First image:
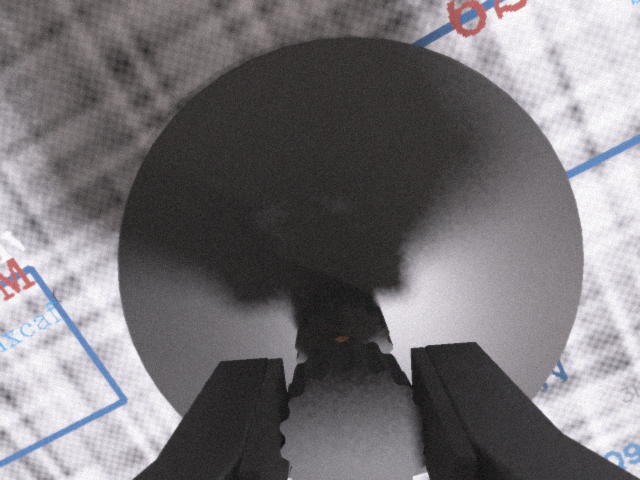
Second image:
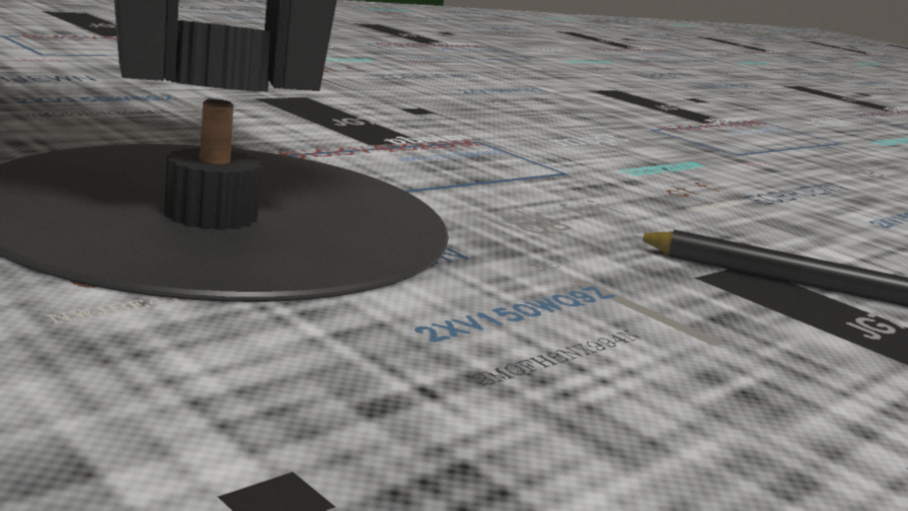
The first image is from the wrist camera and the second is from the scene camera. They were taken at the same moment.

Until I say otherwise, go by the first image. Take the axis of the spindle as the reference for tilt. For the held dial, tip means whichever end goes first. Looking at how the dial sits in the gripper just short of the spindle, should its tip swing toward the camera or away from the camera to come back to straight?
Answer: Its tip should swing 9° toward the camera.
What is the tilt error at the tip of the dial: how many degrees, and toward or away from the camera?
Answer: 9° away from the camera
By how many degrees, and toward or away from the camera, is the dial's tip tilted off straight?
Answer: 9 degrees, away from the camera.
